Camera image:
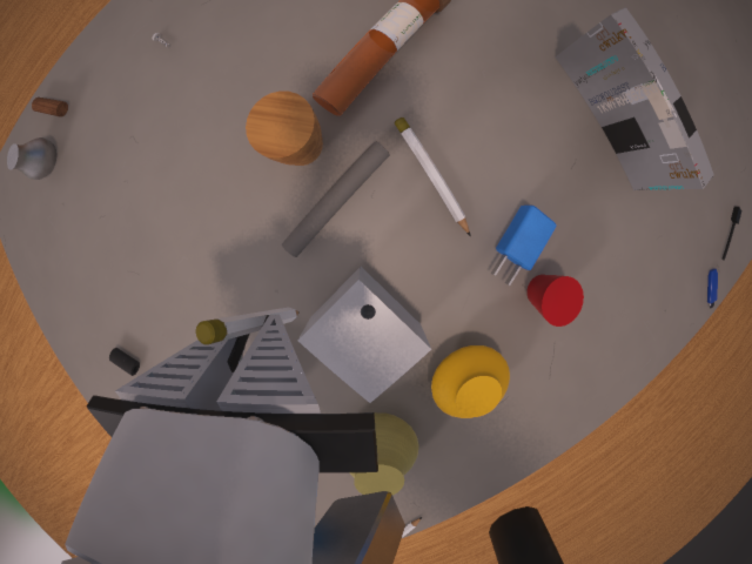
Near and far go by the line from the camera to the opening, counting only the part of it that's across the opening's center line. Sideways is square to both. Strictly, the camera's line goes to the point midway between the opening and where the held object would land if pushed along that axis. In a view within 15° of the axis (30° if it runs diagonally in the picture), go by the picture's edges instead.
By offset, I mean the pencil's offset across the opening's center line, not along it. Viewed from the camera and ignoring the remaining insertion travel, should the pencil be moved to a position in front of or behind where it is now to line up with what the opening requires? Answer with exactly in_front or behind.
in_front

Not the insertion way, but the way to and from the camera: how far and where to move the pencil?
14 mm closer to the camera

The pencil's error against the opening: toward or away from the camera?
Away

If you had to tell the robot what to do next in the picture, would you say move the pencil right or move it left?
I'd say move it right.

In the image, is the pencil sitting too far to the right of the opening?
No

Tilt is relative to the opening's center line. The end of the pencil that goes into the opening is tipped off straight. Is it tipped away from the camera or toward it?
away

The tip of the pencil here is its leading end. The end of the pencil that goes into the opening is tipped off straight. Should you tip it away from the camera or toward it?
toward

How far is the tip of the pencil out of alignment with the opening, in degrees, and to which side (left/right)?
11.4 degrees, right

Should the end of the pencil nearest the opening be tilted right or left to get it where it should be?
left
